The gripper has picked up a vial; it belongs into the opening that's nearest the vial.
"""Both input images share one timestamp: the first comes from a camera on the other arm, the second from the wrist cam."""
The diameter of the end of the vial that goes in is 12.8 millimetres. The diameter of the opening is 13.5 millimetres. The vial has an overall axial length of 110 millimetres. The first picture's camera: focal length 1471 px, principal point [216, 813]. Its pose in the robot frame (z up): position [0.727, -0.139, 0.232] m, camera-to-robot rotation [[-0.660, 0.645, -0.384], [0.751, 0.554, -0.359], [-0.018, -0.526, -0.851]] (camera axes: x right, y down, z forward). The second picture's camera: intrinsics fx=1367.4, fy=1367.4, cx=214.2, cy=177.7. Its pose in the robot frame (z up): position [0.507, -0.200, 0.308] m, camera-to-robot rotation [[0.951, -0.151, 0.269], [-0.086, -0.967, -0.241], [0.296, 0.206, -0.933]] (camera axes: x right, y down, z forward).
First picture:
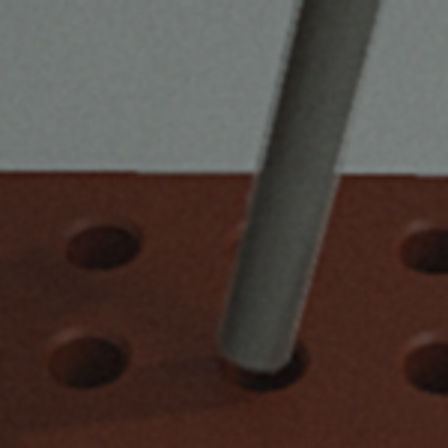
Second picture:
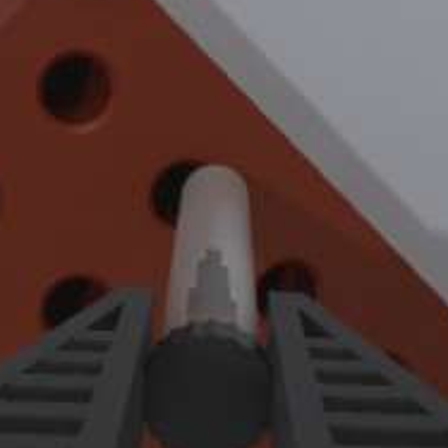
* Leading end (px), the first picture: [250, 353]
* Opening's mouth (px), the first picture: [263, 359]
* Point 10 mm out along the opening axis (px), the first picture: [264, 312]
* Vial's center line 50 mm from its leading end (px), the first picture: [330, 44]
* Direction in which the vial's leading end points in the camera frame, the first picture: [-0.21, 0.67, 0.71]
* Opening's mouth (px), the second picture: [187, 198]
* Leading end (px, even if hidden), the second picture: [214, 196]
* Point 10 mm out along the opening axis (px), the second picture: [202, 210]
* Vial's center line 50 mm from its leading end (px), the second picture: [212, 263]
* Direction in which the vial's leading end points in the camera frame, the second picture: [0.01, -0.20, 0.98]
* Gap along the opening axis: 4.6 mm
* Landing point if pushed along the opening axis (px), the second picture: [208, 191]
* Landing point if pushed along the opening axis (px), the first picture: [250, 374]
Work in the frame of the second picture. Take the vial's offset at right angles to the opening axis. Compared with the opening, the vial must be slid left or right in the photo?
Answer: Left
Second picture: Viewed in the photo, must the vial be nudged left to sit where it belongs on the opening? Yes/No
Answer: Yes
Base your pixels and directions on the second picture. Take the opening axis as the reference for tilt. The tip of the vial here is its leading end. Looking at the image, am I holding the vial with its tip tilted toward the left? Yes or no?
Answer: No
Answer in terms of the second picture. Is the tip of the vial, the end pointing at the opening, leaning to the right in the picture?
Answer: Yes
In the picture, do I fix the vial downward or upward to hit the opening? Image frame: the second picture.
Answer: Fix it downward in the picture.
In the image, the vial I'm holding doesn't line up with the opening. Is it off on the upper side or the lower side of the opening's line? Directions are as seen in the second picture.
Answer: upper
